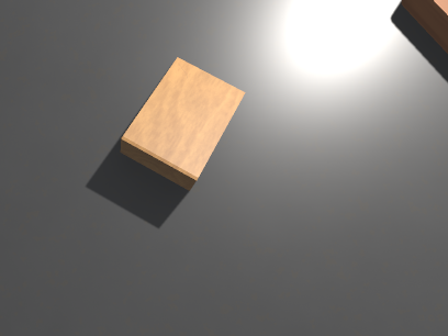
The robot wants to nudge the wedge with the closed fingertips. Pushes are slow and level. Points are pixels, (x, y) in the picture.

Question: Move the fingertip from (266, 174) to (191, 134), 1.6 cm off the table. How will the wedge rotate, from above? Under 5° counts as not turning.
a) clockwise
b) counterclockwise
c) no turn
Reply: c

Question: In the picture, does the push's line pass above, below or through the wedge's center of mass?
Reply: Through it
